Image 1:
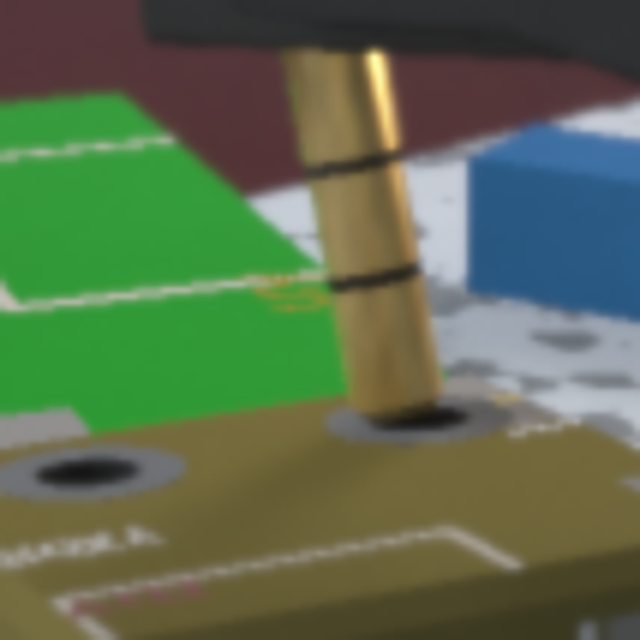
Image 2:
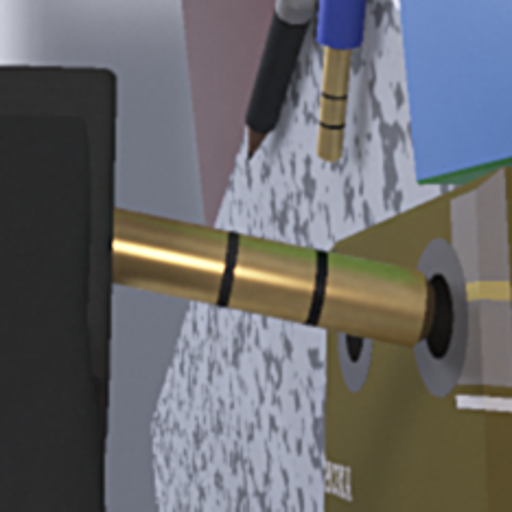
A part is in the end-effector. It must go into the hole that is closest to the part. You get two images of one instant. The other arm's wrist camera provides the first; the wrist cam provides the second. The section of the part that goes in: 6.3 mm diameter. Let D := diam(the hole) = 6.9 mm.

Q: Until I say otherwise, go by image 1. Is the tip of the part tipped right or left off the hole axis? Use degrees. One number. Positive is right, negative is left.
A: +8
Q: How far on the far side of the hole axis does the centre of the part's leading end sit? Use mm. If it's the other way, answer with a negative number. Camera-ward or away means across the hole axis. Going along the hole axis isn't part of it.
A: -0.2
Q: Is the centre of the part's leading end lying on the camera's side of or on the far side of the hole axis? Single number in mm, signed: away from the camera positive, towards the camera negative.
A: -0.2
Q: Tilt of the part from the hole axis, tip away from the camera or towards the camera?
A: Towards
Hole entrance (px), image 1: (419, 419)
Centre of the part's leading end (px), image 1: (400, 413)
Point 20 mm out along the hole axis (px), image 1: (407, 119)
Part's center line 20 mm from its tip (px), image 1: (345, 115)
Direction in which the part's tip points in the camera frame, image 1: [0.19, 0.96, 0.20]
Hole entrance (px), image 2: (438, 315)
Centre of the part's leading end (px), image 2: (427, 311)
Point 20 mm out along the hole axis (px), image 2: (199, 292)
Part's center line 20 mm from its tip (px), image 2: (192, 261)
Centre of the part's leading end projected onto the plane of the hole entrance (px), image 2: (432, 311)
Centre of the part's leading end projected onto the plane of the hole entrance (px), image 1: (400, 420)
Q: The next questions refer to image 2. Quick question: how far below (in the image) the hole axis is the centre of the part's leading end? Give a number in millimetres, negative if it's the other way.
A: -0.3
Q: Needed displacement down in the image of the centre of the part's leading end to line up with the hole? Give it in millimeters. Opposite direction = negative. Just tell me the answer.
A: +0.3
